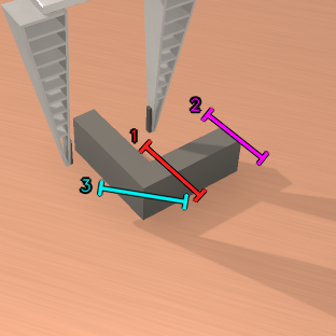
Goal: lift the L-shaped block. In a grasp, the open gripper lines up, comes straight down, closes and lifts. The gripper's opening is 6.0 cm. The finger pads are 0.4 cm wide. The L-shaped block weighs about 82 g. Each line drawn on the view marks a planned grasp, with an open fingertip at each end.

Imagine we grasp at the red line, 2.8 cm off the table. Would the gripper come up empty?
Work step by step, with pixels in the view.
Open fingertips: (145, 146) and (199, 195)
Way in: clear.
The fingers overlap it by 0.4 cm from their tips.
Width at the pads: 1.8 cm
Once gripped, the pads press on it head-on.
Weight: about 82 g
Center of mass: (150, 164), 2.1 cm horizontally from the middle of where it's gripped
The pads can hold that.
Answer: No
